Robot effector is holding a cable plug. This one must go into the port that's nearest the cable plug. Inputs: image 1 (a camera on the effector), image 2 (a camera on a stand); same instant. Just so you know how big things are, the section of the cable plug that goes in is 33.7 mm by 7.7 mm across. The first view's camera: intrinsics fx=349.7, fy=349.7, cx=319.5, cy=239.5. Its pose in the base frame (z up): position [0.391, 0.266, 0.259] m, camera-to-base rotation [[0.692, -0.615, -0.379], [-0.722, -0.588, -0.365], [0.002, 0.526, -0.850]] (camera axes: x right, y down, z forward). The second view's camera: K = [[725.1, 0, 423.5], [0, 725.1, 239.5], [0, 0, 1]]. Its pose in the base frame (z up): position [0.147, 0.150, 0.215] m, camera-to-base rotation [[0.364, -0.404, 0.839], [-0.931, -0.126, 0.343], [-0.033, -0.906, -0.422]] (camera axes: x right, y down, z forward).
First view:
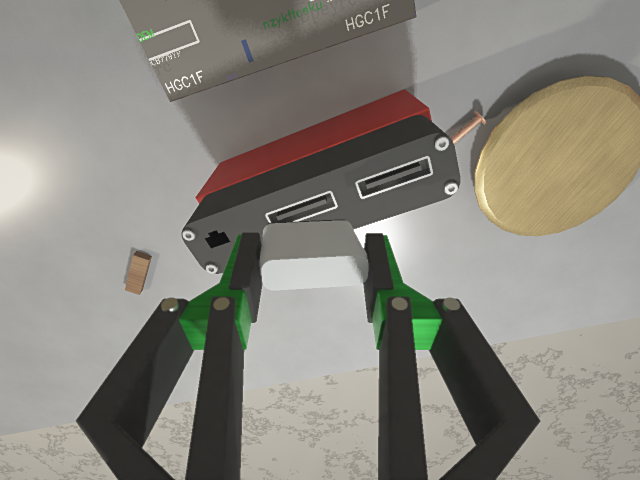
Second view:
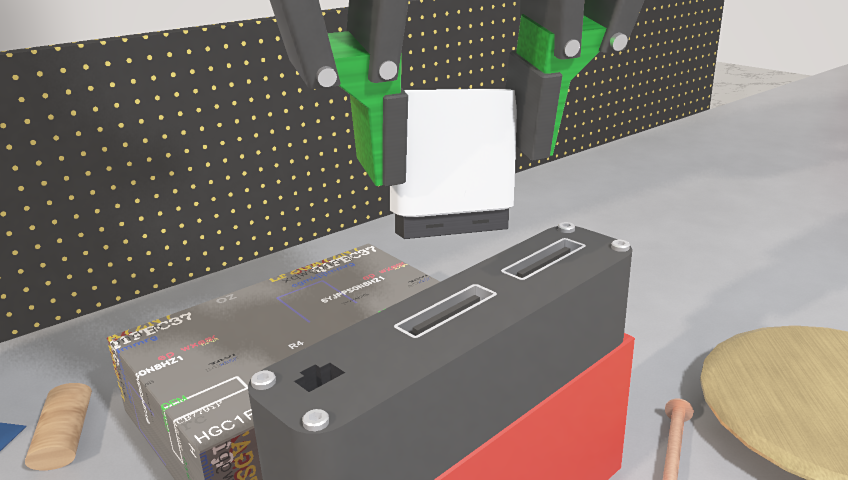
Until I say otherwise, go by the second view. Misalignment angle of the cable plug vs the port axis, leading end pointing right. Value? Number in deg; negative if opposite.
-2
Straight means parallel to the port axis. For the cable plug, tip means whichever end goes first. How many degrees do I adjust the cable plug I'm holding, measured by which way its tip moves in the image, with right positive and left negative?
2°
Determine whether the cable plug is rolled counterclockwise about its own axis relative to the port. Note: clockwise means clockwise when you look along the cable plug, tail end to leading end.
no
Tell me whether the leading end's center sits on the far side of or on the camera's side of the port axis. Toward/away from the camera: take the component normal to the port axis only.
far side
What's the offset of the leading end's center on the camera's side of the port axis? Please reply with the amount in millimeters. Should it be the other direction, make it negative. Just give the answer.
-5
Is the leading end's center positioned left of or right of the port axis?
right
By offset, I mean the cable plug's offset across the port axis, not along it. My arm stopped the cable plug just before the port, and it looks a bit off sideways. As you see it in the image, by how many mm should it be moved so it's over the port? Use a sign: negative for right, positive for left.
+2 mm
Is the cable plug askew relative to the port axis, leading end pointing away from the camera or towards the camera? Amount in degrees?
towards, 10°
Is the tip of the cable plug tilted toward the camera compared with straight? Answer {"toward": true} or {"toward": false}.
{"toward": true}
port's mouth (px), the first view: (301, 210)
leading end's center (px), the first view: (307, 228)
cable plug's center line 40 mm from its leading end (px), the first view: (315, 271)
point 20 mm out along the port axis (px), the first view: (299, 230)
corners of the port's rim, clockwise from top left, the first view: (267, 215), (330, 192), (335, 206), (273, 227)
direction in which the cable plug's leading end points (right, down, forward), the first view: [-0.11, -0.39, 0.92]
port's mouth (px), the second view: (447, 309)
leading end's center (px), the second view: (452, 231)
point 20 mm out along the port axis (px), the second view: (445, 250)
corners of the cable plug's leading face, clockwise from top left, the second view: (394, 233), (496, 223), (508, 229), (403, 239)
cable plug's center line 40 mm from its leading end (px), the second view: (454, 94)
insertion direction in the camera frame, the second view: [0.03, 0.91, 0.42]
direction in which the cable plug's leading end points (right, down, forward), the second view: [-0.01, 0.97, 0.25]
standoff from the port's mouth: 24 mm
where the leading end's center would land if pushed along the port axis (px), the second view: (453, 301)
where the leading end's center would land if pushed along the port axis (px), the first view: (308, 204)
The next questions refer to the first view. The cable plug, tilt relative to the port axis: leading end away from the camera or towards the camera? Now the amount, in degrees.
away, 9°
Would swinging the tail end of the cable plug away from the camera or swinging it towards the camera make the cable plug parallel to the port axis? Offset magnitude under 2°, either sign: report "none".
away
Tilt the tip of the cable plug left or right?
Right
